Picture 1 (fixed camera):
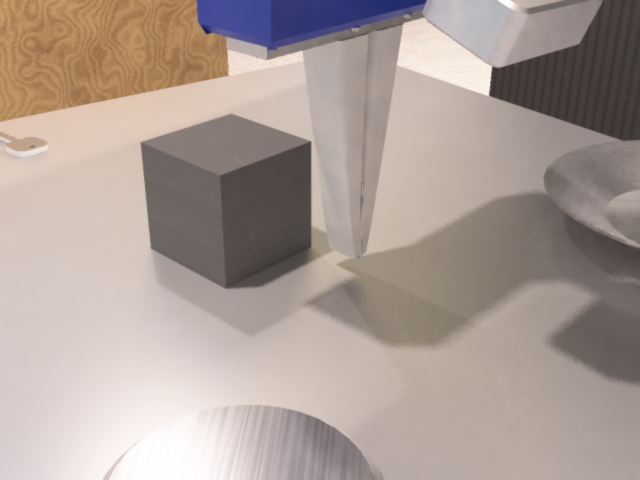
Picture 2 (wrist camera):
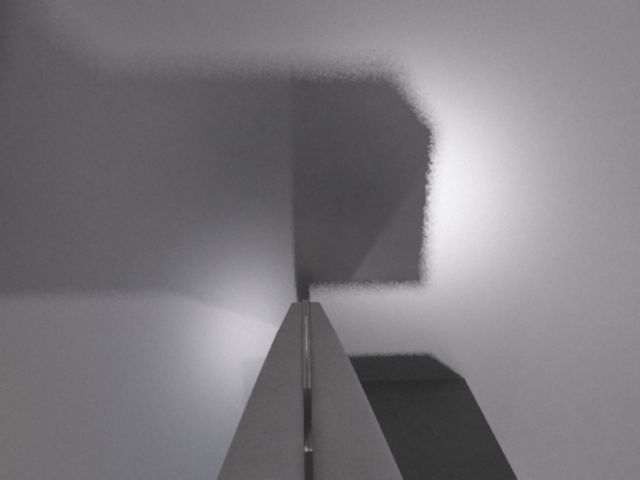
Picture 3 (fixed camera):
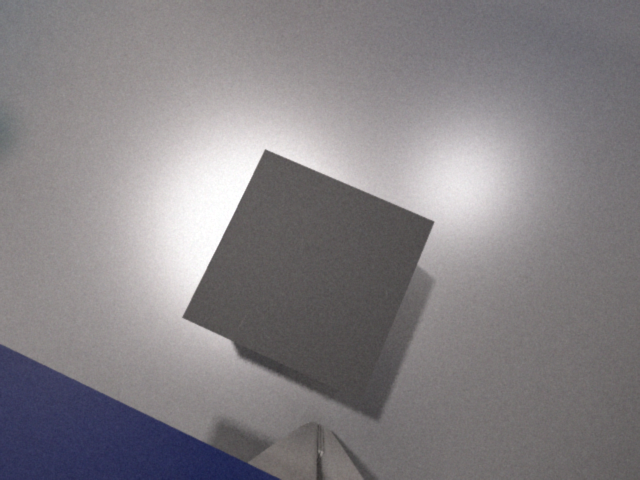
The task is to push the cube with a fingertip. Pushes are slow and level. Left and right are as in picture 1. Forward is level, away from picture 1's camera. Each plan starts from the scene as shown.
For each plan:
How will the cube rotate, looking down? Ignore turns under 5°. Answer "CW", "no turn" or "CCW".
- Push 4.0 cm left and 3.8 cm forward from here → CCW
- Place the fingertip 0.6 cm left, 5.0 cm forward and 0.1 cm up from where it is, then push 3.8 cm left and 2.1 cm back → no turn
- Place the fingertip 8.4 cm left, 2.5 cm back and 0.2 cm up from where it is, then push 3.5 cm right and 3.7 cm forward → CCW
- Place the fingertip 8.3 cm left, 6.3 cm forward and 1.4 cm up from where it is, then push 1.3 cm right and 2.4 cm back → no turn
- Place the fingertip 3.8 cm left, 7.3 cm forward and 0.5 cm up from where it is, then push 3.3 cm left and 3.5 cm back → CCW
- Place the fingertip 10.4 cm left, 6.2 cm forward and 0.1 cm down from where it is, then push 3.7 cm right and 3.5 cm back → no turn
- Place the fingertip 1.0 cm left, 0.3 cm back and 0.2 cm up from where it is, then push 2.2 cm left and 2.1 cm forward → CCW
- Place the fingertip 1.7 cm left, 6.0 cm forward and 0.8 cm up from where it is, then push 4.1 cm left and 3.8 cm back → no turn
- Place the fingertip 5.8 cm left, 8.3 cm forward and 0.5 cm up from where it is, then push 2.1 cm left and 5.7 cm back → CCW
